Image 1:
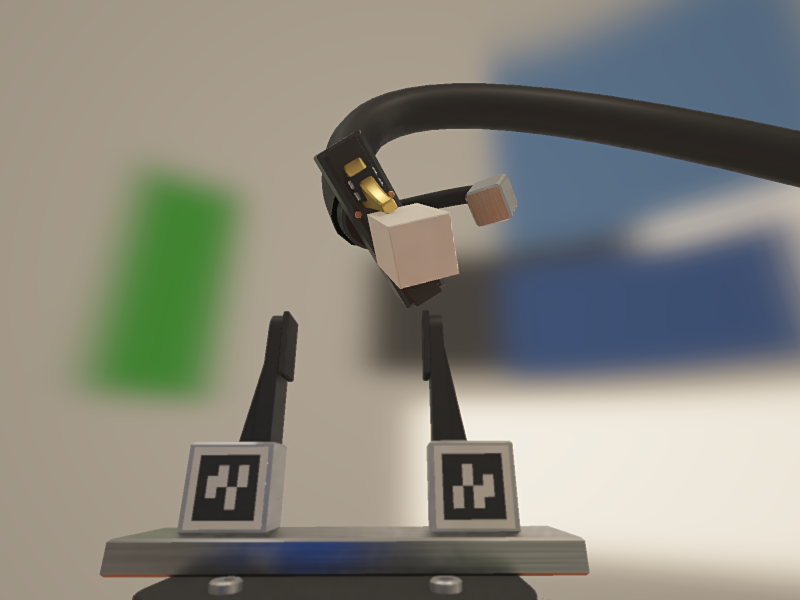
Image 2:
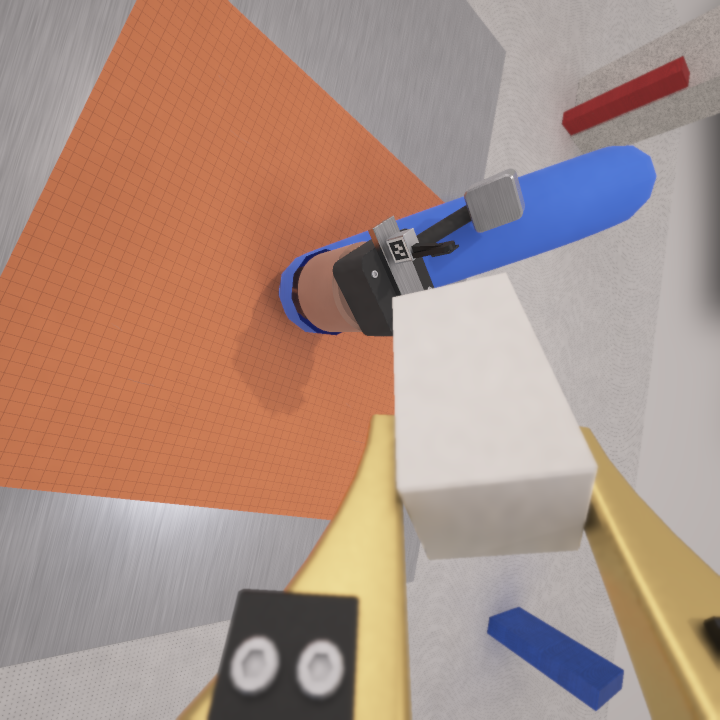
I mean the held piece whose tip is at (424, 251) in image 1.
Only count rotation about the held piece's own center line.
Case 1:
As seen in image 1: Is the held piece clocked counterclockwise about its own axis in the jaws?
No
